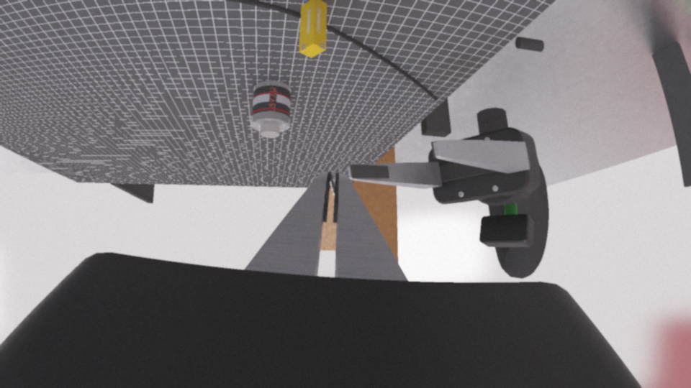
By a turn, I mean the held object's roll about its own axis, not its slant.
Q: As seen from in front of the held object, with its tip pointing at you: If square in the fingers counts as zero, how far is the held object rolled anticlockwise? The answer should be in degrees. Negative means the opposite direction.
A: -18

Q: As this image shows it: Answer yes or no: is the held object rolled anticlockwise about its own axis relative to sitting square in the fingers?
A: yes

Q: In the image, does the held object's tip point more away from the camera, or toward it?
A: away

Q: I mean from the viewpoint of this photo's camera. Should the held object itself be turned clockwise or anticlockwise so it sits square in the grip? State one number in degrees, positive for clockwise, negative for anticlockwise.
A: 18
